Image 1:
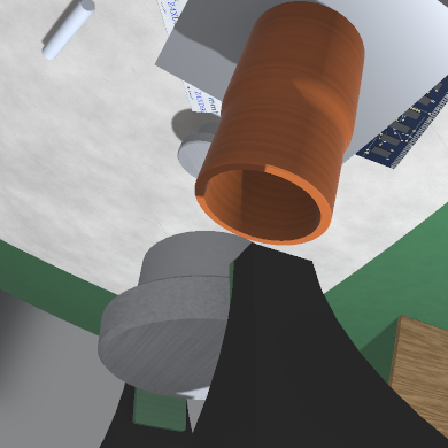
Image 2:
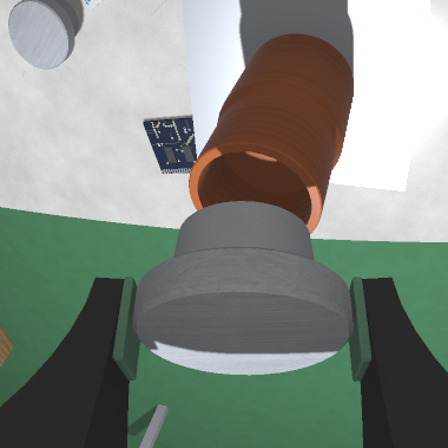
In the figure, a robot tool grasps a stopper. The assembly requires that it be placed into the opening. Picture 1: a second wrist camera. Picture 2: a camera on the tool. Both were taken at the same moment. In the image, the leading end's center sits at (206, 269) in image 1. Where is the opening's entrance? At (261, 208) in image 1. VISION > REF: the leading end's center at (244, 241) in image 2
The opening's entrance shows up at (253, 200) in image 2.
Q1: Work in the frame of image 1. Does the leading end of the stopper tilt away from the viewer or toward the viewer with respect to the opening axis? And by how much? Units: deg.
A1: away, 10°

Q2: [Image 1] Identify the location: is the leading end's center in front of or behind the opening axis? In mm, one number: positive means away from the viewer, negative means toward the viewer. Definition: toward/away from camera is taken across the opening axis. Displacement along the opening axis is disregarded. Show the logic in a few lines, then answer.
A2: Image 1: leading end at (206, 269), opening at (261, 208)
Image 2: leading end at (244, 241), opening at (253, 200)
Let g be the gap along the axis, d the offset away from image 1's camera, and s the offset to the right in image 1
s ≈ -8.8 mm
In image 1 it looks 18.6 mm out along the axis: 0.84 g + 0.54 d + 0.02 s = 18.6
In image 2 it looks 1.7 mm across the axis (right is positive): -0.81 d + 0.58 s = 1.7
Solving: g = 27.8 mm, d = -8.4 mm
=> -8.4
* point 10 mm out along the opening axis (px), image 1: (252, 237)
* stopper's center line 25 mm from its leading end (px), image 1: (205, 361)
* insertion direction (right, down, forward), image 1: [0.27, -0.72, 0.64]
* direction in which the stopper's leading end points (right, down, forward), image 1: [-0.01, -0.65, 0.76]
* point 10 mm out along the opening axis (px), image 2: (244, 222)
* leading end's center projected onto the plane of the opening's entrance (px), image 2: (270, 173)
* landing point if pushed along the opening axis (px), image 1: (236, 183)
